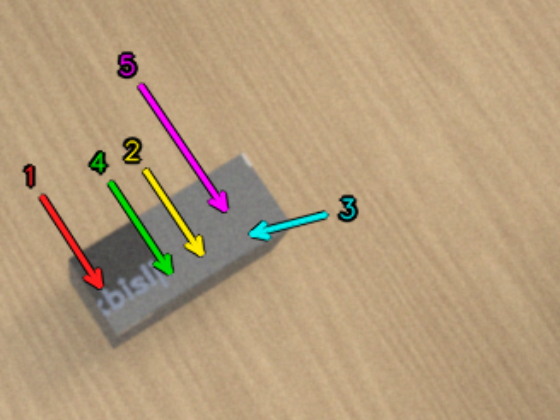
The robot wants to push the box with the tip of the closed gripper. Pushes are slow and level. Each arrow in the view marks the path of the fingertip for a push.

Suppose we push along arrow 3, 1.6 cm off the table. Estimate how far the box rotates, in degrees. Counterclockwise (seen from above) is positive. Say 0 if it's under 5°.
0

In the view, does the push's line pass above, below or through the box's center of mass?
Through it
